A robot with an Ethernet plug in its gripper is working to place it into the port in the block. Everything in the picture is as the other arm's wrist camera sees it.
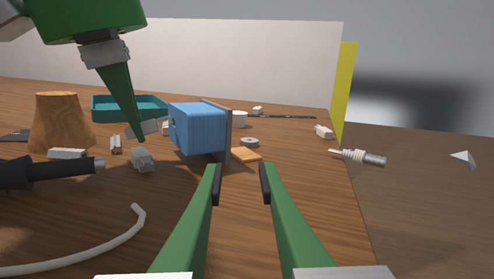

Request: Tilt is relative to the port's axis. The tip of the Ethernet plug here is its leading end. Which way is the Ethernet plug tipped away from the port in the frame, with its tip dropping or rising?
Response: rising

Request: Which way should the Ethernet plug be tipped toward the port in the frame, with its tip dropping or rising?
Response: dropping

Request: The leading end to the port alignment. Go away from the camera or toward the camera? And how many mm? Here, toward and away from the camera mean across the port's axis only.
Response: Unclear from this view: somewhere between 5.0 mm toward and 11.0 mm away. A closer look or another angle would help.

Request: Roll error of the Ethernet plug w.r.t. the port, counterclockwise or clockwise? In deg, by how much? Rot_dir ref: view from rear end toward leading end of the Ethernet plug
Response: Can't tell exactly from this view: probably between 10° counterclockwise and 50° counterclockwise. A closer look or another angle would help.

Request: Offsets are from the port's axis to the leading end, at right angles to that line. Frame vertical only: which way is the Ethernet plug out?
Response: Toward the top
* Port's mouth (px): (173, 123)
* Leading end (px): (172, 120)
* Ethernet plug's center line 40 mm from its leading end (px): (130, 133)
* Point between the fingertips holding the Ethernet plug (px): (142, 137)
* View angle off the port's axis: 75°
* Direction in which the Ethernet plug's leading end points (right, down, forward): [0.91, -0.32, 0.27]
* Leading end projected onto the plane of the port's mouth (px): (175, 119)
